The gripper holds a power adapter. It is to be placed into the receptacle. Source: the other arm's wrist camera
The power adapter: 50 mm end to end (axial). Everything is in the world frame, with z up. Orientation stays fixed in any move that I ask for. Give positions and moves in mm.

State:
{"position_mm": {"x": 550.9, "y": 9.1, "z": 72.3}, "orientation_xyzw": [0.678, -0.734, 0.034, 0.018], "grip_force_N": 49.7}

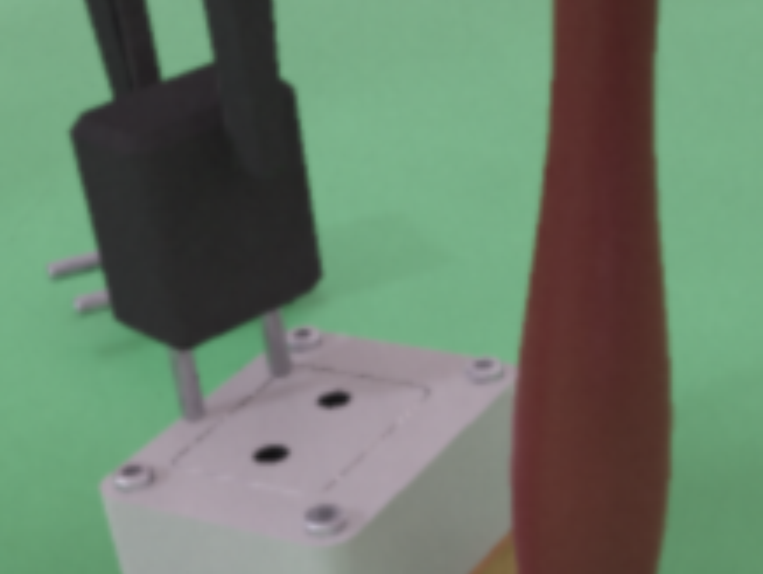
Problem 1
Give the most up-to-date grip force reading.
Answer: 49.7 N

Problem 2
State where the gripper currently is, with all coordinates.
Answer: {"x": 550.9, "y": 9.1, "z": 72.3}
